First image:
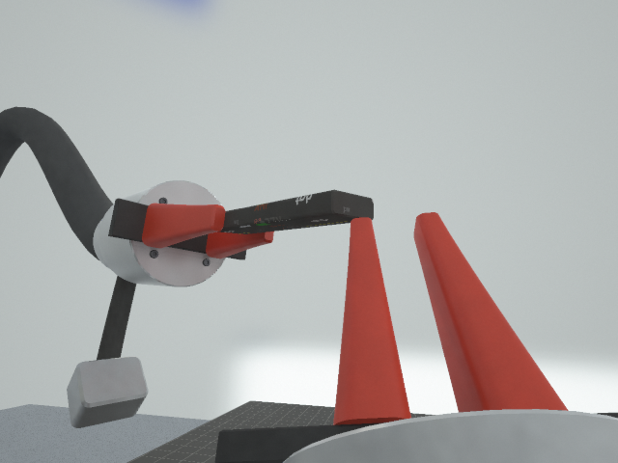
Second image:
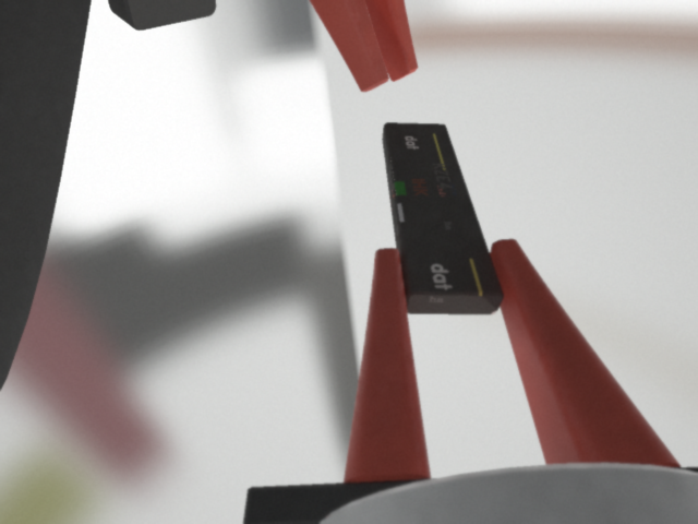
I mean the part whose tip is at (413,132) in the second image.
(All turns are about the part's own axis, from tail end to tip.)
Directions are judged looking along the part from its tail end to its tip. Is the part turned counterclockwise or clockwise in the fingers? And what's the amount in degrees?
7° clockwise
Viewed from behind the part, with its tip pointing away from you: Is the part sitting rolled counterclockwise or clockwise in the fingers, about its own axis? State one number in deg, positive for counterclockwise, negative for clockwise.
-7
